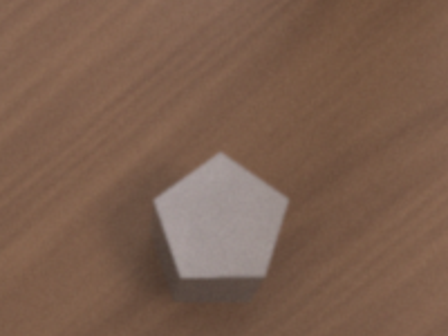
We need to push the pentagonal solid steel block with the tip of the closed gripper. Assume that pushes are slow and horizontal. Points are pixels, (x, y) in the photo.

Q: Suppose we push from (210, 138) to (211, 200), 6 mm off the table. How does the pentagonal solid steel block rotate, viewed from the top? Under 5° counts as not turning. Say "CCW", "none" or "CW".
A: none

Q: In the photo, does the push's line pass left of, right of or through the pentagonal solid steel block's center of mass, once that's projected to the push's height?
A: Through it

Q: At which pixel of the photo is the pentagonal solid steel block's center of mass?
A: (216, 236)

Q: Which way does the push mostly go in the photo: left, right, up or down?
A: down
